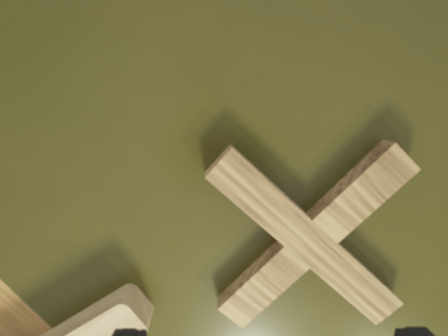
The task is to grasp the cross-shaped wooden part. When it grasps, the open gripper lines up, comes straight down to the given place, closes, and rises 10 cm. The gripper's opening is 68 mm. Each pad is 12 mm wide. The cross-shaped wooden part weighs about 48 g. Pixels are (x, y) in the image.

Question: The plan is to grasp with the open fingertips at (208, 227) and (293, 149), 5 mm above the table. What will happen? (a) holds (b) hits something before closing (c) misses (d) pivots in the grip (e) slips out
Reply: a
